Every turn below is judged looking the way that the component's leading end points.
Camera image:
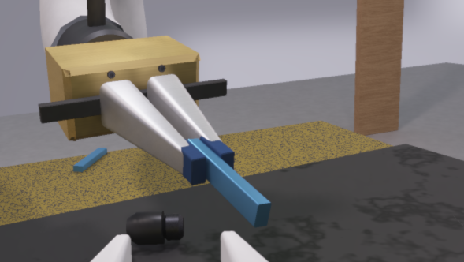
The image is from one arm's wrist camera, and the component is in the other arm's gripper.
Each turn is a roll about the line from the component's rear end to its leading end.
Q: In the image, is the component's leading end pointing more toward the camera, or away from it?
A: toward
